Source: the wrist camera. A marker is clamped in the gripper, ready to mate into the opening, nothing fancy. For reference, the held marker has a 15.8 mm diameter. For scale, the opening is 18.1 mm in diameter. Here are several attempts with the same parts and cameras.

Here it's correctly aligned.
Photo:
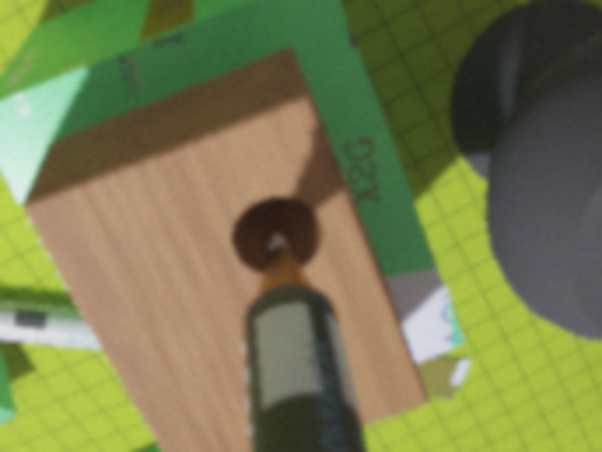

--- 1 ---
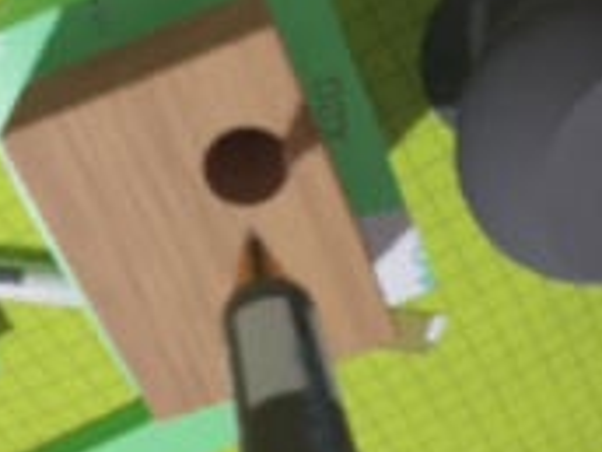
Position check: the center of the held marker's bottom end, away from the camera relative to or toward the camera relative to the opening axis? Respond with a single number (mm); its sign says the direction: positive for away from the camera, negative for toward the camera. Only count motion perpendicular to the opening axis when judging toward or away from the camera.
8.6
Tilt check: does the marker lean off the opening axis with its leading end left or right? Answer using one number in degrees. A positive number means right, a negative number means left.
-1.9

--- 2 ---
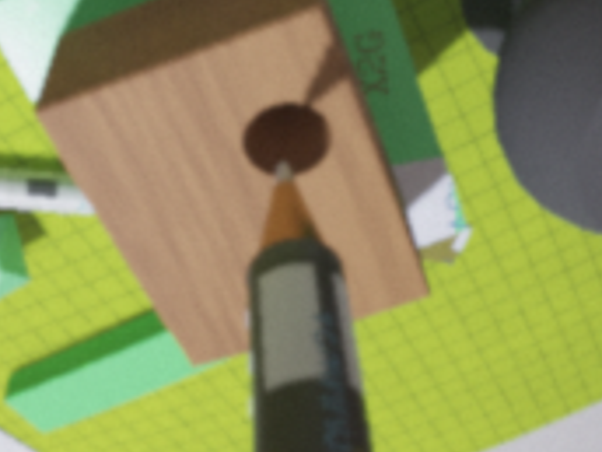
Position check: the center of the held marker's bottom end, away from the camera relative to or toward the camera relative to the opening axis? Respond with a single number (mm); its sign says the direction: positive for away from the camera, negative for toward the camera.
-1.3
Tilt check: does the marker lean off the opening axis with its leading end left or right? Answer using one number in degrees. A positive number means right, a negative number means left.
0.0

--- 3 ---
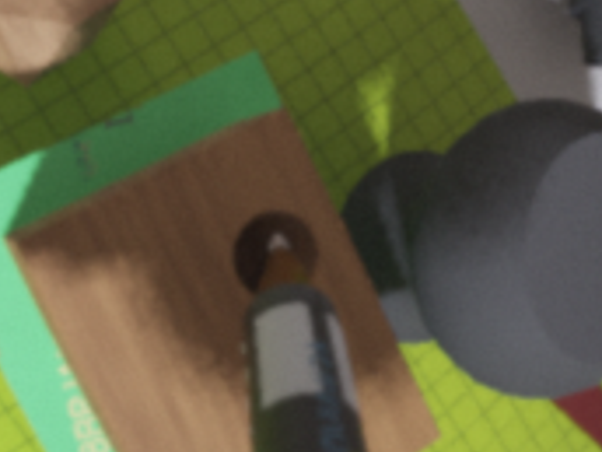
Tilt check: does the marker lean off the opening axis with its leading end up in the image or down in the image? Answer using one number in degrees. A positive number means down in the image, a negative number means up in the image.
-28.7
